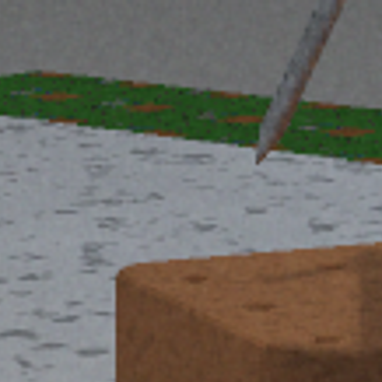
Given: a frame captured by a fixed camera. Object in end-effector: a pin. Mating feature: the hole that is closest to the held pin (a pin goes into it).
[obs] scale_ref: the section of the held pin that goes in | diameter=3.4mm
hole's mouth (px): [258, 306]
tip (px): [256, 164]
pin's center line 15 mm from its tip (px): [301, 67]
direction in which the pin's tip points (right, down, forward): [-0.34, 0.75, 0.57]
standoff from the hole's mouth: 19.3 mm
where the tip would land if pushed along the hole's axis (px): [253, 301]
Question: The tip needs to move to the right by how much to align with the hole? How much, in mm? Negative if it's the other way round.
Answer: +0.7
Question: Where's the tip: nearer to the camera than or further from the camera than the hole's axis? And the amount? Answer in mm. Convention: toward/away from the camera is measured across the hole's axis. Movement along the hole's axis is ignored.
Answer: Unclear from this view: somewhere between 1.0 mm further and 11.0 mm further. I'd look again from closer, or from another side.
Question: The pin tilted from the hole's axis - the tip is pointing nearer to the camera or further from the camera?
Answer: further
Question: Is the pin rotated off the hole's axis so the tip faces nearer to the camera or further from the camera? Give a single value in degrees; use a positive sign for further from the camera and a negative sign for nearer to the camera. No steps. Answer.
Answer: +13
